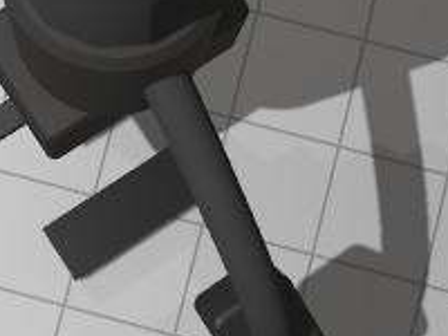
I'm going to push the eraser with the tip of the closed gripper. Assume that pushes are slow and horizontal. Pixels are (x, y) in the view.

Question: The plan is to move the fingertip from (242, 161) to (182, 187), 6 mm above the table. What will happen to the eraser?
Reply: It slides along with almost no turn.
